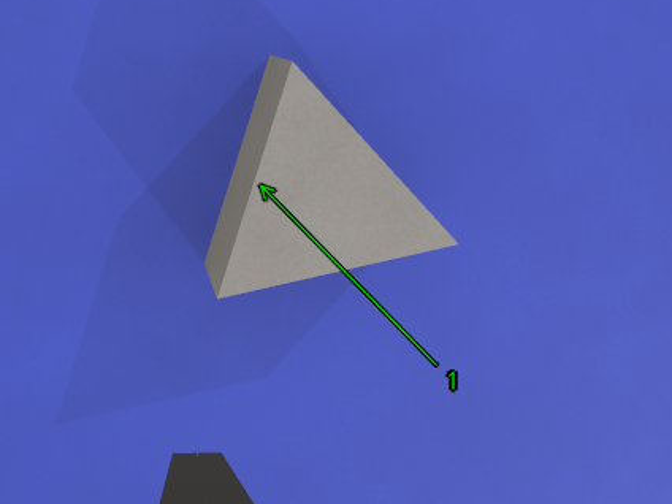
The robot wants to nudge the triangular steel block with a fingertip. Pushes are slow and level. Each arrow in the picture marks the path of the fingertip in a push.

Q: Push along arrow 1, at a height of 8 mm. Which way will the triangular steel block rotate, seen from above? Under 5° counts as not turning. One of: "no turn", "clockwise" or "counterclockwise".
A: clockwise
